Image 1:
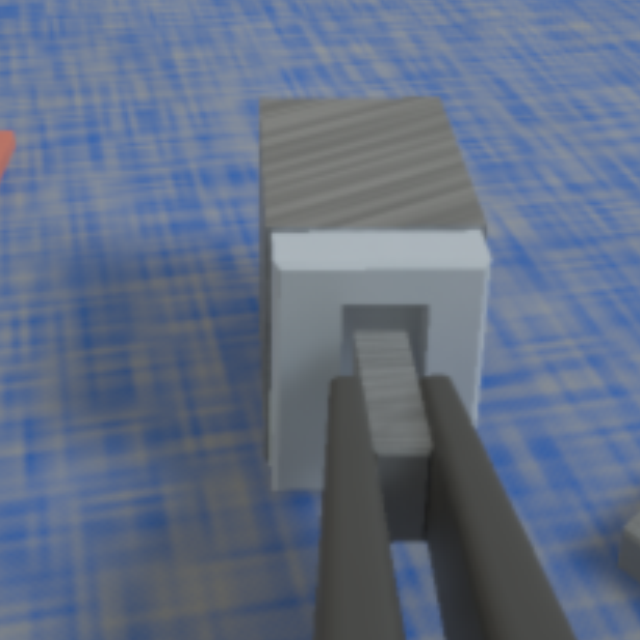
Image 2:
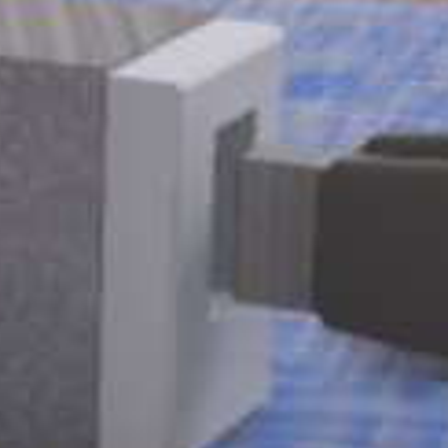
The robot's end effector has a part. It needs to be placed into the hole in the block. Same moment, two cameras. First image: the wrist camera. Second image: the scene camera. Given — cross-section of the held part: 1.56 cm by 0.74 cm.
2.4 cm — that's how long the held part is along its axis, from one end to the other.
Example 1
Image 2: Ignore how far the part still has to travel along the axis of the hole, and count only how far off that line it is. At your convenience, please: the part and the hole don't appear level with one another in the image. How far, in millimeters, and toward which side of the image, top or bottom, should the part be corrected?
Toward the top, 0.6 mm
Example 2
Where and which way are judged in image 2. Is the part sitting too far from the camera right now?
No
